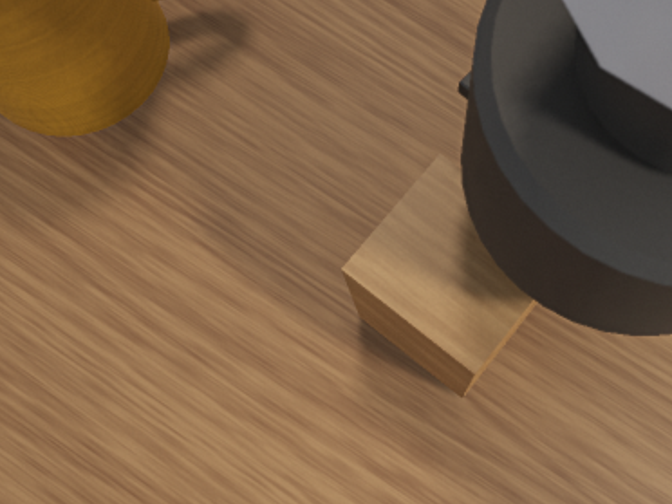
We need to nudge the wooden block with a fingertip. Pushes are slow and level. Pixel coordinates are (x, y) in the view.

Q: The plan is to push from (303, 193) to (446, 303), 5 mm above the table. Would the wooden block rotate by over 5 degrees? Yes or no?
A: No
